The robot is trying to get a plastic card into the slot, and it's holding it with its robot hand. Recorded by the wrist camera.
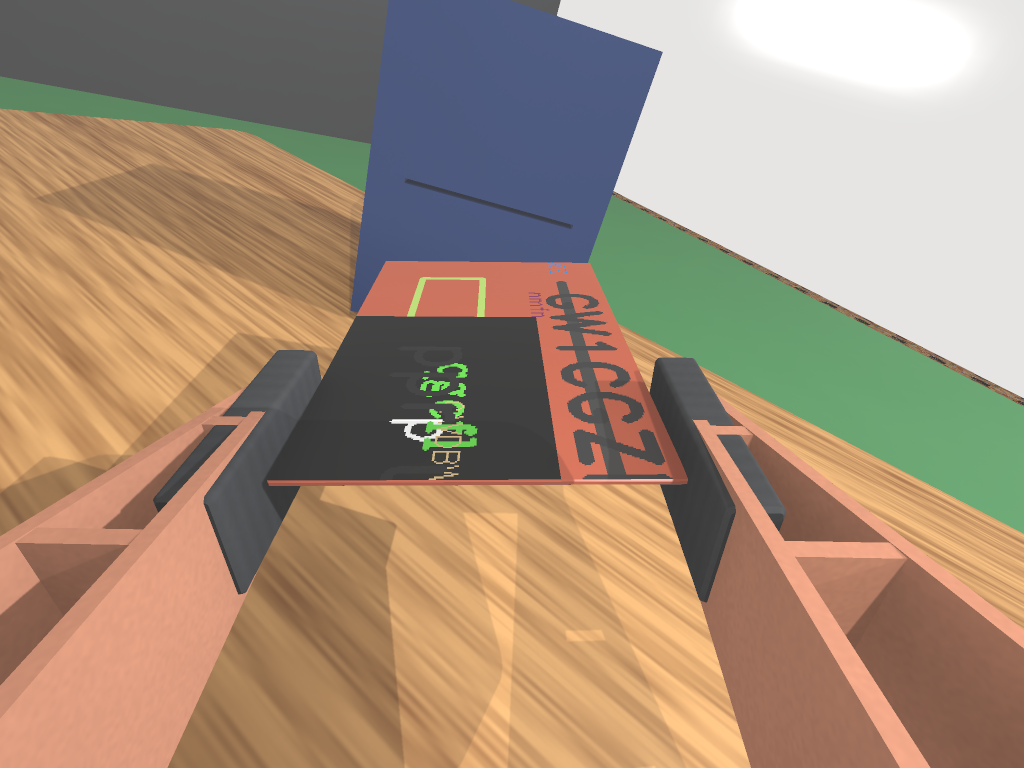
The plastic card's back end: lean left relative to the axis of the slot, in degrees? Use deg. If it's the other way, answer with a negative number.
-1.0
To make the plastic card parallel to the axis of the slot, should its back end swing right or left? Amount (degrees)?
left, 1.0°
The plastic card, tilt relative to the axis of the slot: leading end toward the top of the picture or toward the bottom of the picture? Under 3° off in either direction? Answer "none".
none
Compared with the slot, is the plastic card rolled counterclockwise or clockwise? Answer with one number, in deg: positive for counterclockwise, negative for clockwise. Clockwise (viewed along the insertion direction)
14.2
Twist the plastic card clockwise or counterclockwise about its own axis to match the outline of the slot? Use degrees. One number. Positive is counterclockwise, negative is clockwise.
-14.2
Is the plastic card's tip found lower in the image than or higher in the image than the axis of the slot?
lower
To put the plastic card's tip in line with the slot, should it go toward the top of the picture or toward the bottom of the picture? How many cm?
up, 0.73 cm
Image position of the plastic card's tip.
(488, 263)
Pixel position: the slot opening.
(490, 204)
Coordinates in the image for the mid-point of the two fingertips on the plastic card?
(486, 394)
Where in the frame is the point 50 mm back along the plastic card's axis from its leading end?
(485, 351)
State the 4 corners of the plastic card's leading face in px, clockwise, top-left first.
(391, 260), (584, 262), (584, 265), (391, 264)
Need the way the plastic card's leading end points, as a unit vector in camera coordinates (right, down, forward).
[-0.03, -0.53, 0.85]
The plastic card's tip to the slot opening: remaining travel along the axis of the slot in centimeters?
Hard to tell when looking along the axis: probably 3.20 to 5.10 cm. A look from the side would help.
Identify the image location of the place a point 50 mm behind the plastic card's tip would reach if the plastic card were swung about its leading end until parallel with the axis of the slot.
(480, 350)
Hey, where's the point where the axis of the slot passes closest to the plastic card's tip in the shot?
(486, 235)
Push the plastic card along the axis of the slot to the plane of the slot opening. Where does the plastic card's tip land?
(491, 227)
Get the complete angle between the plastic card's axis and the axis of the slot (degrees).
1.1°
